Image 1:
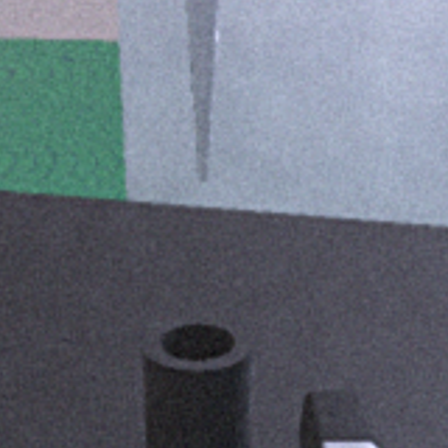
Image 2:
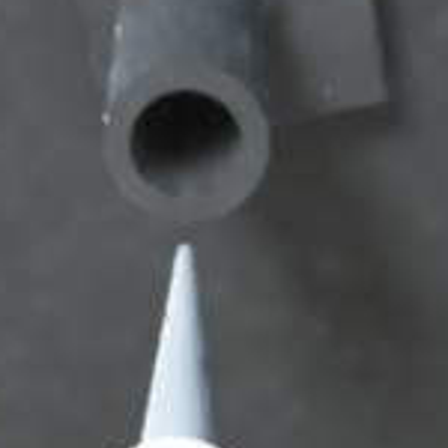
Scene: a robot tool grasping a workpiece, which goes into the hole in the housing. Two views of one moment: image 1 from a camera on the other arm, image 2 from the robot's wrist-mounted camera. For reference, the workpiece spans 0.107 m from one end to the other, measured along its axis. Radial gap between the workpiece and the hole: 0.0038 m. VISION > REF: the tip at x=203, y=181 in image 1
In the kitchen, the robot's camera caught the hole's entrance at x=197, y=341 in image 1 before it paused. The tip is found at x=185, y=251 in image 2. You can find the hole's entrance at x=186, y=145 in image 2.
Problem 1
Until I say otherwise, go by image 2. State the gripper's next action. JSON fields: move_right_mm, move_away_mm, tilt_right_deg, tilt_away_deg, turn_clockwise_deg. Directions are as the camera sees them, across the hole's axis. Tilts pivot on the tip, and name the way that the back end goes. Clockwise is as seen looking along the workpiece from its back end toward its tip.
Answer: {"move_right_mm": -0.5, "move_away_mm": 1.3, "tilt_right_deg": 0, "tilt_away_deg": 0, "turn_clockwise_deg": 0}
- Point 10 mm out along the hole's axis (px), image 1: x=197, y=300
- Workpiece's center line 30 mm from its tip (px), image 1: x=203, y=16
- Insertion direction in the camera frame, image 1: [0.04, 0.86, 0.51]
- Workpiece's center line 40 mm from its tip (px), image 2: x=179, y=418
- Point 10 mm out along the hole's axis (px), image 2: x=184, y=174
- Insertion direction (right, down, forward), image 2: [0.00, -0.63, 0.77]
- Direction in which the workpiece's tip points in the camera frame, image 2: [0.00, -0.63, 0.77]
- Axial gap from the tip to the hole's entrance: 36 mm
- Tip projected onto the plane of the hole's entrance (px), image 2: x=189, y=136
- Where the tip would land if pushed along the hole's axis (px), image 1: x=203, y=342
